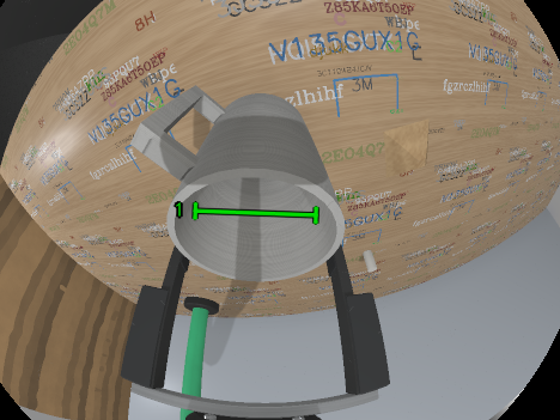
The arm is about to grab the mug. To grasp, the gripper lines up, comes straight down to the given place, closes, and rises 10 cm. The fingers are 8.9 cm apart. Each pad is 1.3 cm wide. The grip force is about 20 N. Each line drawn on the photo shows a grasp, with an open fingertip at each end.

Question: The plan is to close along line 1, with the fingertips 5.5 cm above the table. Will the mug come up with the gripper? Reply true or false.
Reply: false
